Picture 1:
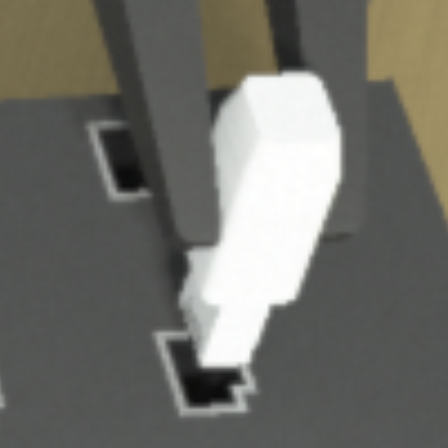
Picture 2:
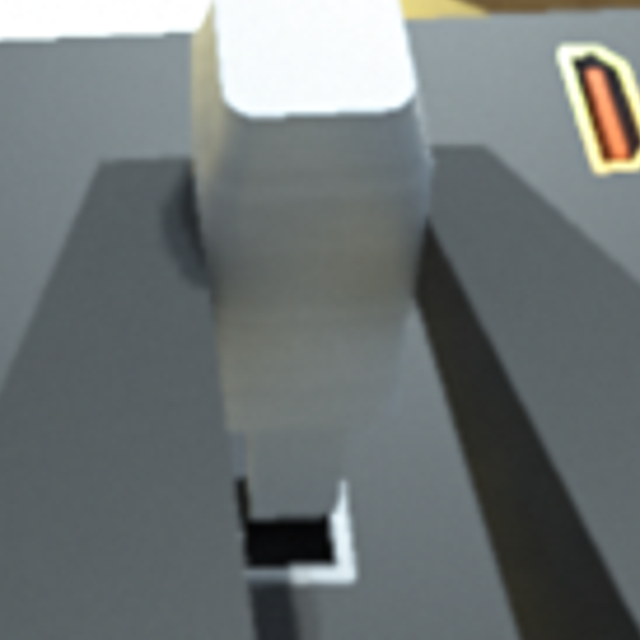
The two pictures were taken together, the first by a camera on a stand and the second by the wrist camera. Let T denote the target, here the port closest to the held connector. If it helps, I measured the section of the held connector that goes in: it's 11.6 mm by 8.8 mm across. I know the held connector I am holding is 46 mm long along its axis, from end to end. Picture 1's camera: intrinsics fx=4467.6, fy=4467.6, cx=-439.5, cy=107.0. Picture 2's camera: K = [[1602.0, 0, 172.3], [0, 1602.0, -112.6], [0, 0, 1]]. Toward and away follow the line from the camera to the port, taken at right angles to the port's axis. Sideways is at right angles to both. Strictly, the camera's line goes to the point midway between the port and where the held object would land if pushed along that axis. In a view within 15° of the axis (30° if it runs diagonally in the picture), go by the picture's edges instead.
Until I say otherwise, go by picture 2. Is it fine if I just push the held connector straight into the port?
Yes. It's lined up and straight, so push it straight in.
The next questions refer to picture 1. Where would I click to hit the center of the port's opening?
(200, 371)
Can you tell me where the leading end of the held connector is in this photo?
(212, 333)
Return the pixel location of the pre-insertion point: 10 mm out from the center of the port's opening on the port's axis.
(216, 326)
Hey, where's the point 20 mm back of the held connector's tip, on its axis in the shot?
(245, 239)
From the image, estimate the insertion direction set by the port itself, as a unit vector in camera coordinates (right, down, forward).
[-0.11, 0.67, 0.74]
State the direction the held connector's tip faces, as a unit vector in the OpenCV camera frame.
[-0.11, 0.66, 0.74]
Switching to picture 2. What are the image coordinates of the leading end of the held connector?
(287, 446)
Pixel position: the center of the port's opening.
(283, 494)
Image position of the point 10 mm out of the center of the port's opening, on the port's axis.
(287, 429)
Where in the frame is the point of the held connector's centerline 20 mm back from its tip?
(295, 296)
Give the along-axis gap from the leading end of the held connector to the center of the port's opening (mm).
8.1
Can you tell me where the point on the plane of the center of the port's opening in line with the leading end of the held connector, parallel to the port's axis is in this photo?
(284, 498)
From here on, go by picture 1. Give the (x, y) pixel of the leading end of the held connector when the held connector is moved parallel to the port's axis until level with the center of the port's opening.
(200, 369)
